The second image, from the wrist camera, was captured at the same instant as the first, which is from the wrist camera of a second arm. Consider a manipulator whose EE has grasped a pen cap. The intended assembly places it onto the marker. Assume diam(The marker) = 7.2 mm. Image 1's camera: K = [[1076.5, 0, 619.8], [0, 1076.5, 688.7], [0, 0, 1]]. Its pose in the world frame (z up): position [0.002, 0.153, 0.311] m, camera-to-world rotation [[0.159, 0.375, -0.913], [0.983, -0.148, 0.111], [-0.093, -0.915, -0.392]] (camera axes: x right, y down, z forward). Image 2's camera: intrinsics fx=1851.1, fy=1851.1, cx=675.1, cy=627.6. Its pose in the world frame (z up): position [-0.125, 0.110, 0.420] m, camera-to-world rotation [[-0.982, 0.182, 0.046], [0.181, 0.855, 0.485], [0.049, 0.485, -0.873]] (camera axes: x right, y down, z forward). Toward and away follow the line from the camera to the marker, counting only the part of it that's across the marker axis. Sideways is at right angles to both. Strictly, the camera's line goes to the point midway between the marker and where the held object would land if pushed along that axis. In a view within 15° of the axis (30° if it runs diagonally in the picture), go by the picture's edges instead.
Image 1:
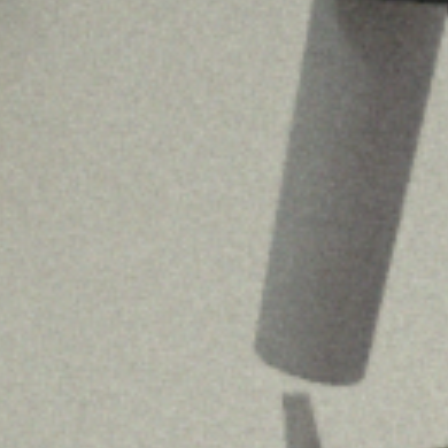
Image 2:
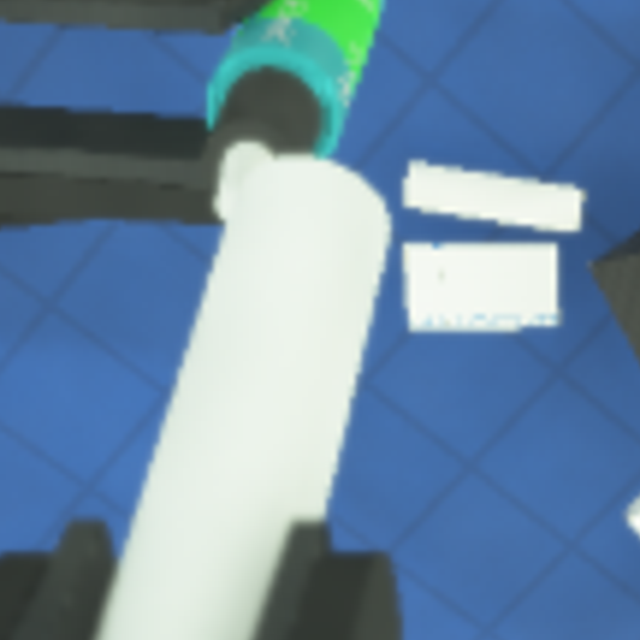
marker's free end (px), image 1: [295, 393]
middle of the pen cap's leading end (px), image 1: [309, 363]
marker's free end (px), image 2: [233, 207]
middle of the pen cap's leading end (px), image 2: [313, 214]
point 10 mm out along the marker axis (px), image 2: [208, 265]
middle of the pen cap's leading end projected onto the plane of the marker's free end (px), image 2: [317, 204]
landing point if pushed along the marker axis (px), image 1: [312, 384]

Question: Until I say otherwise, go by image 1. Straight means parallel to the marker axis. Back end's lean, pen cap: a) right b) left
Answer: a

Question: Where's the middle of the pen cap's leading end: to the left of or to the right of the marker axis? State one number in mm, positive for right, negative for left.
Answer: +1.5

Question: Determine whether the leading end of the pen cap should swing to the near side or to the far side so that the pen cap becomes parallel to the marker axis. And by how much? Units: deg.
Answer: near side, 13°

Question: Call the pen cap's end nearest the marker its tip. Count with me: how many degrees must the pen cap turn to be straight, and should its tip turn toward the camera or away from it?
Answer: 13 degrees, toward the camera.

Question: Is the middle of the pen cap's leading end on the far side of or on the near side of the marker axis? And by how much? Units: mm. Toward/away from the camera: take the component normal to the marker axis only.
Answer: far side, 5.2 mm

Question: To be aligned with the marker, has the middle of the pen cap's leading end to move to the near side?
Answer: yes

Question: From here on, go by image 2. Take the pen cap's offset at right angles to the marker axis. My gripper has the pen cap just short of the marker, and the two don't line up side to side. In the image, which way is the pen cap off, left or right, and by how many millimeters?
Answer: Right, 4.8 mm

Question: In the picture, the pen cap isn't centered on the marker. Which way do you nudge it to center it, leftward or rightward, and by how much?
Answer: Leftward, 4.8 mm
